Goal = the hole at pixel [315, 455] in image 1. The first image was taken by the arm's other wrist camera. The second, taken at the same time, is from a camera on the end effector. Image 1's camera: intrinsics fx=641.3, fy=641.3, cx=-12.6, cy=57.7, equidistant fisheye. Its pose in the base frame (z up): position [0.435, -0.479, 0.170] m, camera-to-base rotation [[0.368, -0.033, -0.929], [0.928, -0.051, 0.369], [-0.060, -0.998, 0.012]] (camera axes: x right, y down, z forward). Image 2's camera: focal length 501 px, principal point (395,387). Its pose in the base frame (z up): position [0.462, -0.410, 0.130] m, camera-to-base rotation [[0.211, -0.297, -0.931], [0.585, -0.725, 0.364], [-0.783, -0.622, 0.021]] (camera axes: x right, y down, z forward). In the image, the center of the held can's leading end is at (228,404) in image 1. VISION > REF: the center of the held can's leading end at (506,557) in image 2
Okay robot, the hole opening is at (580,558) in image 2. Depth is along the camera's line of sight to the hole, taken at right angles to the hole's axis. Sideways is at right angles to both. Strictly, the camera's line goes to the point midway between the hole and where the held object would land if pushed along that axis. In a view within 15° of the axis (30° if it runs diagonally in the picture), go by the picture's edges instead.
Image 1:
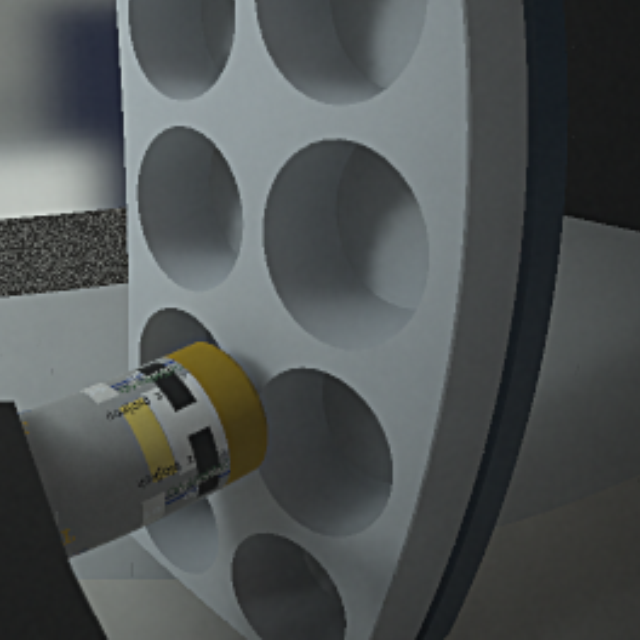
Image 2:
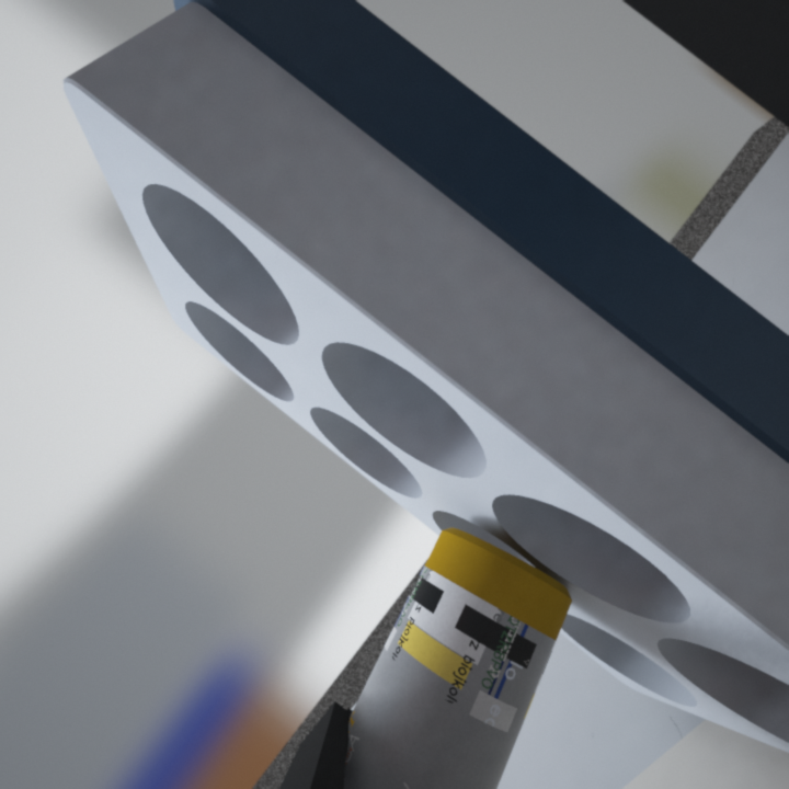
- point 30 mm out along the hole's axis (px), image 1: (218,510)
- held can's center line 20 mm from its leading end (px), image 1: (161,437)
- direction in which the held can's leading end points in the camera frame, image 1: [0.94, -0.21, 0.26]
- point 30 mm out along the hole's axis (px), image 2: (513,683)
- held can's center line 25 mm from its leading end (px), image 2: (467,646)
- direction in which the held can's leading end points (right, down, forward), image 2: [0.47, -0.84, 0.26]
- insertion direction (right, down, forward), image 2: [0.59, -0.72, 0.36]
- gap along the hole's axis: 3 mm
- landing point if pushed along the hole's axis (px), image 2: (512,547)
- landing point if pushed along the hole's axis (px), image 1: (237,400)
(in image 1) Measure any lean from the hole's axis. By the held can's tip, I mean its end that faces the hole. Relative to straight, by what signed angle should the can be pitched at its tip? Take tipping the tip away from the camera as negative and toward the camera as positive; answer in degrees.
-11°
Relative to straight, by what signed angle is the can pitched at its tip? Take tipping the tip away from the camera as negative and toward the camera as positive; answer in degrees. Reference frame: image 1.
+11°
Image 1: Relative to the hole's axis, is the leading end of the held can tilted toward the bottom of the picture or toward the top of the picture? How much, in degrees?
up, 2°
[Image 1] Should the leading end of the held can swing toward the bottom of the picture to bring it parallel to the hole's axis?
yes
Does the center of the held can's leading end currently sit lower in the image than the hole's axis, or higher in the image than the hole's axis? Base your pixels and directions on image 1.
higher
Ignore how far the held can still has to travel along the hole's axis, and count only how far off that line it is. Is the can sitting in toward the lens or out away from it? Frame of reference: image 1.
out
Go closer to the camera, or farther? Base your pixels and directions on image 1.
Closer.
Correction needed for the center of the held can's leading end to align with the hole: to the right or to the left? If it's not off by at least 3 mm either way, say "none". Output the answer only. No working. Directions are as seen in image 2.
right
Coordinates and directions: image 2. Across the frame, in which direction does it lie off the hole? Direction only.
left
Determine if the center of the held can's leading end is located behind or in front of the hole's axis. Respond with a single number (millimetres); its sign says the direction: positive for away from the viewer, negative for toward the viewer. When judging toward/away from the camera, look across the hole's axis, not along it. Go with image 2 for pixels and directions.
25
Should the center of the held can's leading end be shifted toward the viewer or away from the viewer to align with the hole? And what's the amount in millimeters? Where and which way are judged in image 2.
toward, 25 mm
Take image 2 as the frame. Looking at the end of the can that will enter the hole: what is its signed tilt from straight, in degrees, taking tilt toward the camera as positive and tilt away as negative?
9°
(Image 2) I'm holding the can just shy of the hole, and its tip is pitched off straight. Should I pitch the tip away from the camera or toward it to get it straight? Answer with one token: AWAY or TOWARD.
AWAY
